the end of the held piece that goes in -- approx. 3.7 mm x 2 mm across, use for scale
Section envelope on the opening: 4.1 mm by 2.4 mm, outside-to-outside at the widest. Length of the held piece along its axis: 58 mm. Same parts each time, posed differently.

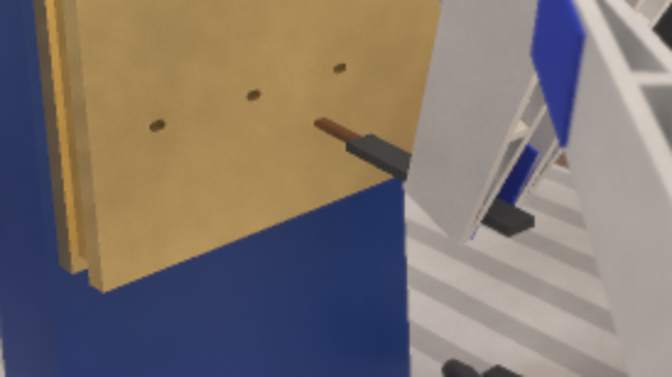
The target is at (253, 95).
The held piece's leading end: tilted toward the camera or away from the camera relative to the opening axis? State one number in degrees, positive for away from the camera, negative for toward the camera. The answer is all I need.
+0.2
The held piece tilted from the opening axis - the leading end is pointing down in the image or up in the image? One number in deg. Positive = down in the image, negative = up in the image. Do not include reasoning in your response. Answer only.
-6.2
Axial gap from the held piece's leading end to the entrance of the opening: 2.28 cm

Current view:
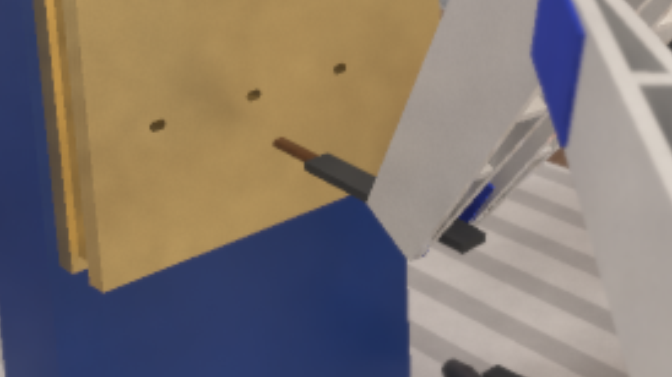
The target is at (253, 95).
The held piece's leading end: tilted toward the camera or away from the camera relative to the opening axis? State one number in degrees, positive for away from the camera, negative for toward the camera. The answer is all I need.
-3.7
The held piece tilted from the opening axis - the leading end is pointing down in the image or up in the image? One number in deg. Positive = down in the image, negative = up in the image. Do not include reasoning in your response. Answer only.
-5.3
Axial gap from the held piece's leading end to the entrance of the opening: 0.75 cm

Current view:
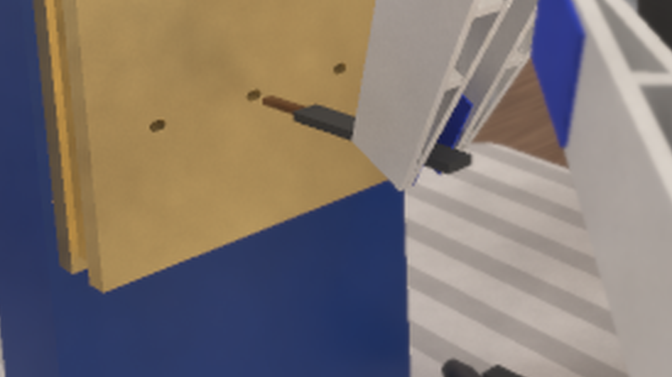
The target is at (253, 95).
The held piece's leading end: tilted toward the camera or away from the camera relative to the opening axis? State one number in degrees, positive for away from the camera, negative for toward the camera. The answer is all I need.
0.0
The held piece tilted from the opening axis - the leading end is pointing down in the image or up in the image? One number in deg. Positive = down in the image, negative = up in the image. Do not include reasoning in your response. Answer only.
0.0
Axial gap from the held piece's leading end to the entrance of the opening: 0.50 cm

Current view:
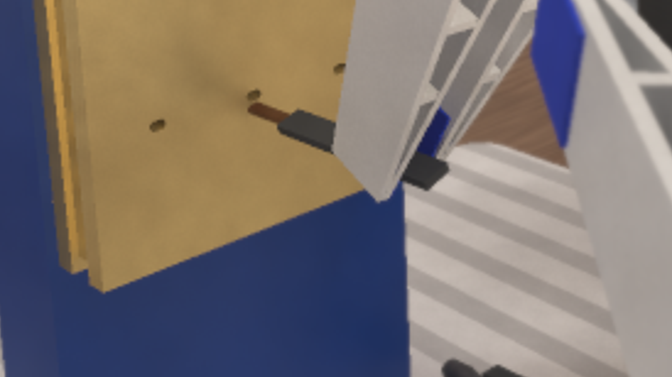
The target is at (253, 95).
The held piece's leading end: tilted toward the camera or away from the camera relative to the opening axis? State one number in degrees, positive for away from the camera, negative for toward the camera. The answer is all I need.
+0.6
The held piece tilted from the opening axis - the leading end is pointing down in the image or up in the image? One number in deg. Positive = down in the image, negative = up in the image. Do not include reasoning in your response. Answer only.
-1.0
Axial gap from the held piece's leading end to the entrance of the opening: 0.06 cm

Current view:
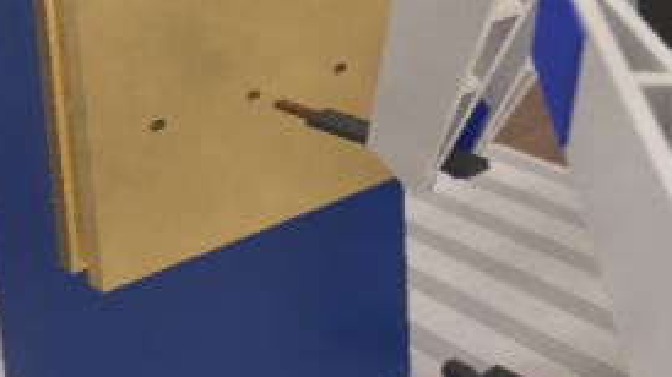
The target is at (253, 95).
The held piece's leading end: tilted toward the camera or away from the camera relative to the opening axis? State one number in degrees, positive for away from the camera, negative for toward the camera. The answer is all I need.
-0.4
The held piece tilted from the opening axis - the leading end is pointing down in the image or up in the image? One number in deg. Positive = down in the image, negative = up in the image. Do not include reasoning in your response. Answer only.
+0.2
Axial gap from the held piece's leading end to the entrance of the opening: 0.91 cm

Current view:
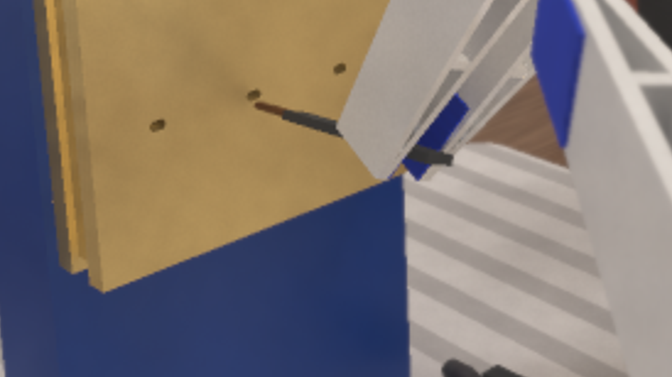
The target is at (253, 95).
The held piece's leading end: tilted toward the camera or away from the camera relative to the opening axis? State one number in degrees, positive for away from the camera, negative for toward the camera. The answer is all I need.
+3.5
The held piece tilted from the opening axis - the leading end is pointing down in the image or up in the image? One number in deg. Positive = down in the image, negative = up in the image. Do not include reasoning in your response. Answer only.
+1.3
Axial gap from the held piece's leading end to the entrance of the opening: 0.27 cm

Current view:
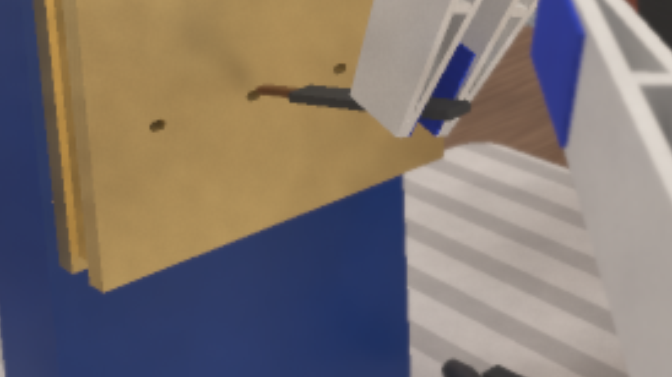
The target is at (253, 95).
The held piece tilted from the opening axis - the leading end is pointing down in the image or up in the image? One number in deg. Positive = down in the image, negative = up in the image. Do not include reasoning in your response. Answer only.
+7.7
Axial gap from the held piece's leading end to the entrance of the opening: 0.30 cm

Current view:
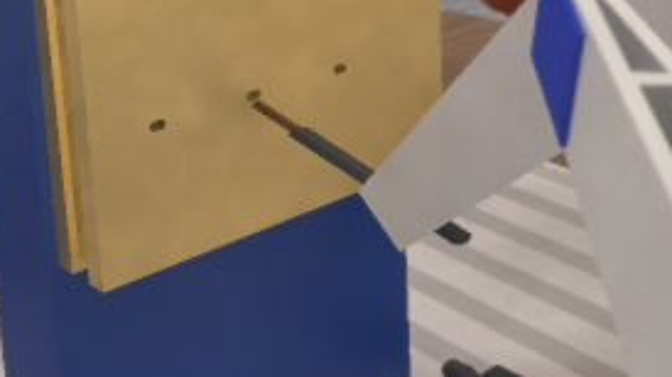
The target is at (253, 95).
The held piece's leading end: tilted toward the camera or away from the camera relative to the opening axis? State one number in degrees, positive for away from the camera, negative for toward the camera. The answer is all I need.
-17.2
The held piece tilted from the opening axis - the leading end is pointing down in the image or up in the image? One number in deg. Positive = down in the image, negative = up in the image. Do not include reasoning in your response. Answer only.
-12.6
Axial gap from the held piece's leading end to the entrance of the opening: 0.10 cm
